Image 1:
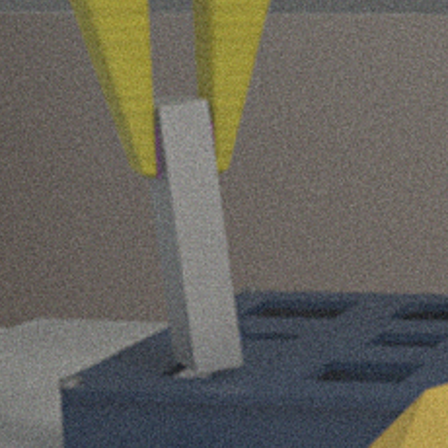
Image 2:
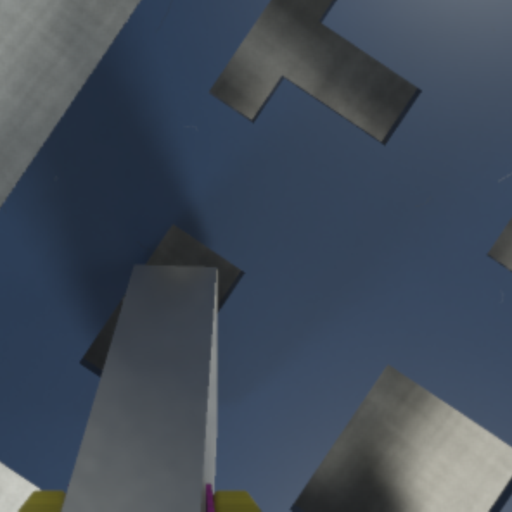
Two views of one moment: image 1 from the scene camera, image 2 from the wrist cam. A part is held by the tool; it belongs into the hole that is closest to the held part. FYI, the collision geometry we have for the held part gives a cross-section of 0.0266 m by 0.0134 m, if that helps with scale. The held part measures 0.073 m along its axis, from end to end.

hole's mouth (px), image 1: (197, 367)
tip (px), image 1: (208, 362)
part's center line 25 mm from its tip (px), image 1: (196, 275)
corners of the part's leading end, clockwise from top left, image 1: (174, 359), (218, 351), (243, 366), (196, 374)
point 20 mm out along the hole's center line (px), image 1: (193, 297)
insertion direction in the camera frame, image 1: [0.02, 0.96, 0.28]
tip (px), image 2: (175, 347)
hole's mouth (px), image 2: (162, 317)
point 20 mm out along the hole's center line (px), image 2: (163, 374)
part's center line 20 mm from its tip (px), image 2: (166, 406)
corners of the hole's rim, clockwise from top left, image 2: (172, 224), (245, 272), (151, 411), (78, 363)
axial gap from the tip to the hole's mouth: 2 mm
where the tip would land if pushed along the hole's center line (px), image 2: (175, 342)
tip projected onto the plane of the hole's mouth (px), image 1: (208, 369)

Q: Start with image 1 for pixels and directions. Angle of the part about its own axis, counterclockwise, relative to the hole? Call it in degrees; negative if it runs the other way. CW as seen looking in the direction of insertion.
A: 34

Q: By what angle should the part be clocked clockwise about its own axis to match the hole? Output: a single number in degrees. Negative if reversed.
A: 34

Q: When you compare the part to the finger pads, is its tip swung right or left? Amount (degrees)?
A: 5° right

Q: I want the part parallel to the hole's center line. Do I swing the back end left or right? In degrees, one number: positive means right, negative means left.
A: 5

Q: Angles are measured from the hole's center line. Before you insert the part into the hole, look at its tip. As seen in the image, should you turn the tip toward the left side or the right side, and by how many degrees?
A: The left side, 5 degrees

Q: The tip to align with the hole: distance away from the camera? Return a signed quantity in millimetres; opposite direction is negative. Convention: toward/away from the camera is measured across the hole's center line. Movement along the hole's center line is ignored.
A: 3

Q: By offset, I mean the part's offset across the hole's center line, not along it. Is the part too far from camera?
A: No

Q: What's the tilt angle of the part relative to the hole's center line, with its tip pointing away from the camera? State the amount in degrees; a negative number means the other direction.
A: 0

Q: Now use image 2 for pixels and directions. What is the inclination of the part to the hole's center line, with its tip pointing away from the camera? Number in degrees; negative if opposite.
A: 1
